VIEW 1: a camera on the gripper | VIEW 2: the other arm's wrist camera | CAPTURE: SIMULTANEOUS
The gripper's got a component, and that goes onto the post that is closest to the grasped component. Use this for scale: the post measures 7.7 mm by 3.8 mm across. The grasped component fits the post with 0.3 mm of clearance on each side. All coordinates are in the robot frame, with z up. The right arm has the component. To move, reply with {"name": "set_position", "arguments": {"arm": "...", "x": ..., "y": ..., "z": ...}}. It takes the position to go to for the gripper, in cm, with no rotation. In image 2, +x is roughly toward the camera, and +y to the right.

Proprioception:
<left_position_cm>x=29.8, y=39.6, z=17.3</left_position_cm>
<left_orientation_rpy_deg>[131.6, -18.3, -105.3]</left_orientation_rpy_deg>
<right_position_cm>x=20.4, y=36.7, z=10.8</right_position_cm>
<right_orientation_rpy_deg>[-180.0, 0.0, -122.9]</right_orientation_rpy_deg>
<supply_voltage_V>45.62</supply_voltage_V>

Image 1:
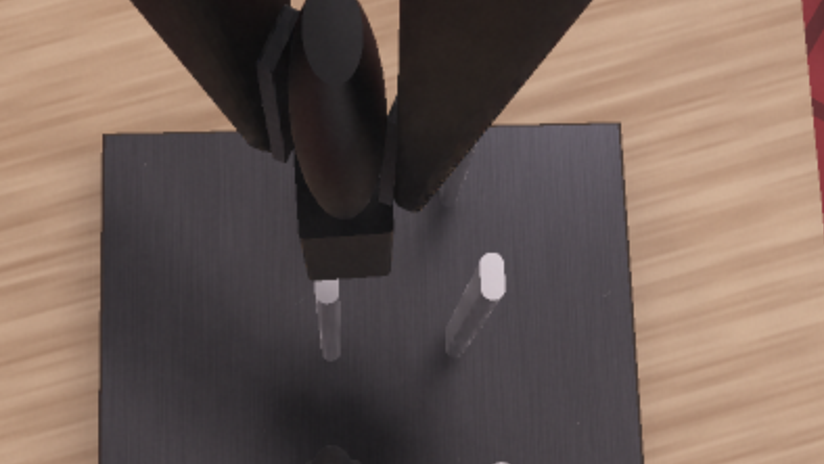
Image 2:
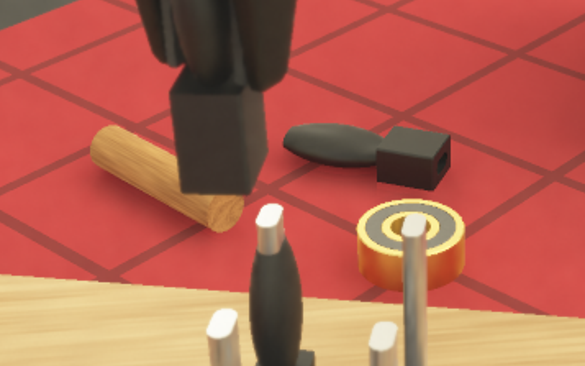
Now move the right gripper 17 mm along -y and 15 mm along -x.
{"name": "set_position", "arguments": {"arm": "right", "x": 18.9, "y": 35.0, "z": 10.8}}
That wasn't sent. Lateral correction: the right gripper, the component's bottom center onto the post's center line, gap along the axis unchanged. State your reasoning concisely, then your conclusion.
Now at x=20.4, y=36.7, z=10.8
Move by x=-0.1, y=-0.3, z=0.0
x: 20.4 - 0.1 = 20.3
y: 36.7 - 0.3 = 36.4
z: 10.8 + 0.0 = 10.8
Answer: {"name": "set_position", "arguments": {"arm": "right", "x": 20.3, "y": 36.4, "z": 10.8}}
